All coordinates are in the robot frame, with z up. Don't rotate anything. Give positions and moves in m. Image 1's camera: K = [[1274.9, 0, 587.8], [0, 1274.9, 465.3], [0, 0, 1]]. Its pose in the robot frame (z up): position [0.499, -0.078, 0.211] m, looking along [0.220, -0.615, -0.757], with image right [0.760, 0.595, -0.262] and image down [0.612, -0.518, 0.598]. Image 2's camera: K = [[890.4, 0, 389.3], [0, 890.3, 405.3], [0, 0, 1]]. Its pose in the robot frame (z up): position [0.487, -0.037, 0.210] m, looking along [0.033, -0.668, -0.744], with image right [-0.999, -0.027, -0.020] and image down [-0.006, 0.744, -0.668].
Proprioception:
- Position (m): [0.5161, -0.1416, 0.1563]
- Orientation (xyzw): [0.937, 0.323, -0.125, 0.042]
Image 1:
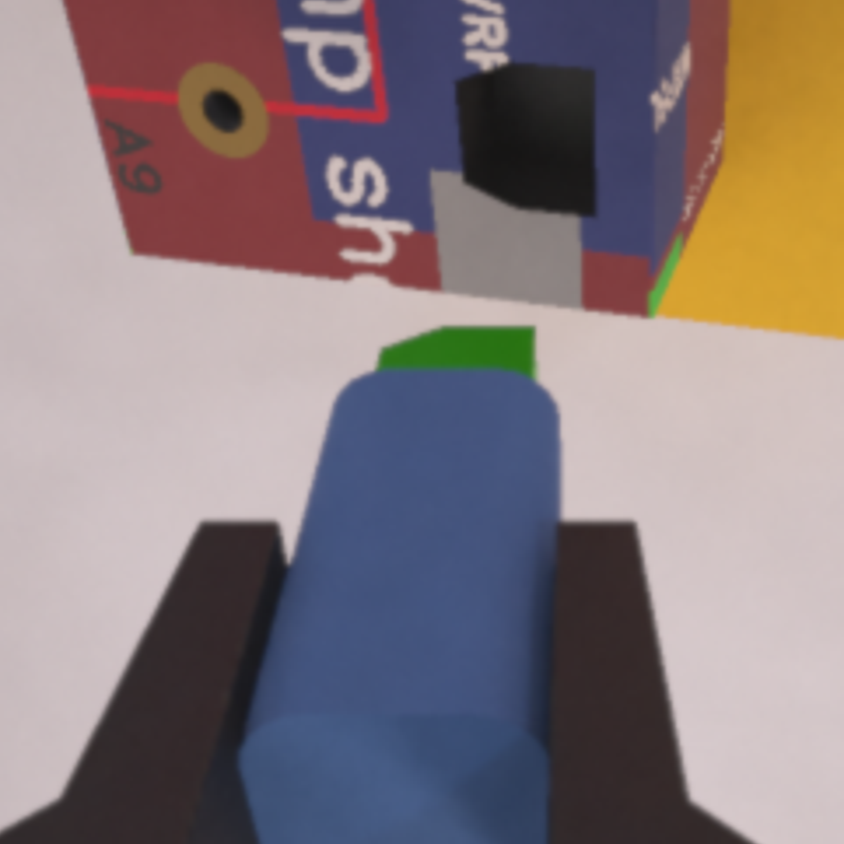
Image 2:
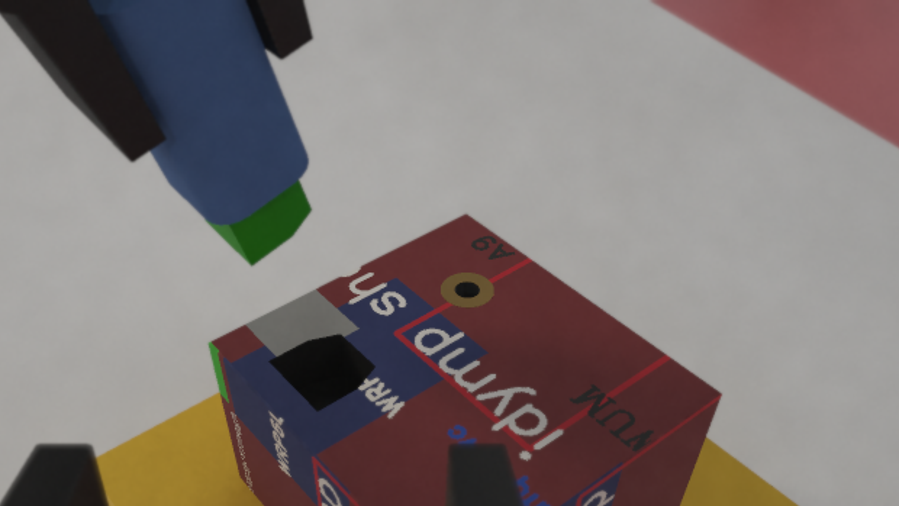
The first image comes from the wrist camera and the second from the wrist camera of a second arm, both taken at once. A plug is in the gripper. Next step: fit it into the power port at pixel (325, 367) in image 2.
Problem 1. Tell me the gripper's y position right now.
-0.1416 m

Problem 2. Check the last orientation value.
[0.937, 0.323, -0.125, 0.042]

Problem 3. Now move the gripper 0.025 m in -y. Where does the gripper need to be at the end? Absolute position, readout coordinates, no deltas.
[0.5161, -0.1666, 0.1563]
